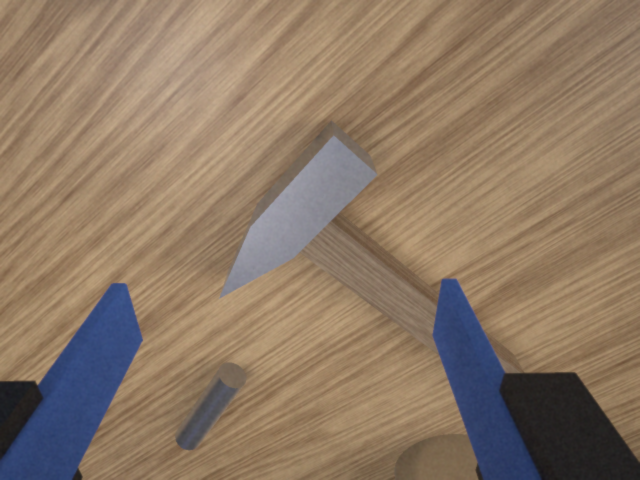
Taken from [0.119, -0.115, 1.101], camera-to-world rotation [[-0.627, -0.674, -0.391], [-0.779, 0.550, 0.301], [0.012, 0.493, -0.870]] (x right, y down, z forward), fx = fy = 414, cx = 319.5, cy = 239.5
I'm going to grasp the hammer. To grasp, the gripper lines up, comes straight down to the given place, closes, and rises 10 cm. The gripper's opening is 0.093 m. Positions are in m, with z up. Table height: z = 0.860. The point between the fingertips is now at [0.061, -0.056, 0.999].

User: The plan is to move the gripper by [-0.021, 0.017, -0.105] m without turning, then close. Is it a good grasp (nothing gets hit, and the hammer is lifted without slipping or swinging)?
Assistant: No
